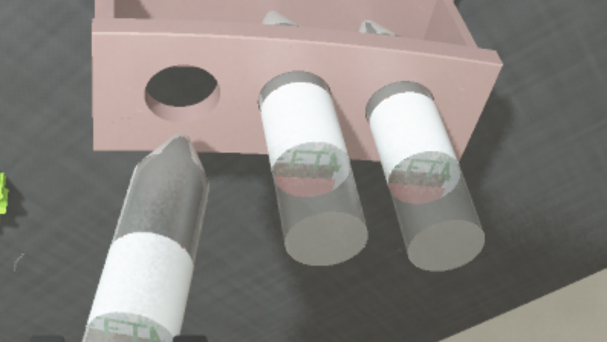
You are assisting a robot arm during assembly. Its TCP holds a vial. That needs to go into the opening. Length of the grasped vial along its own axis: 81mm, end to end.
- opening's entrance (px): (182, 94)
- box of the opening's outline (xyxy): [144, 65, 220, 122]
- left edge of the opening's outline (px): (144, 97)
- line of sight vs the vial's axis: 40°
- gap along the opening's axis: 7.5 mm
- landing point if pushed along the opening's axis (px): (179, 119)
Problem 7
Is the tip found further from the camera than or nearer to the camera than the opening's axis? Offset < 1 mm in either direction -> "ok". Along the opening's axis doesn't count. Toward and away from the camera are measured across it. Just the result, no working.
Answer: further
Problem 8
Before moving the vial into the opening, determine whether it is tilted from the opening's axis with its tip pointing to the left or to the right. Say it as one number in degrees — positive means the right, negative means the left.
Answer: 12
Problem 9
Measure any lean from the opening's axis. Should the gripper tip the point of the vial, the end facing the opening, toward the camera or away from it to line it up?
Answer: Toward the camera
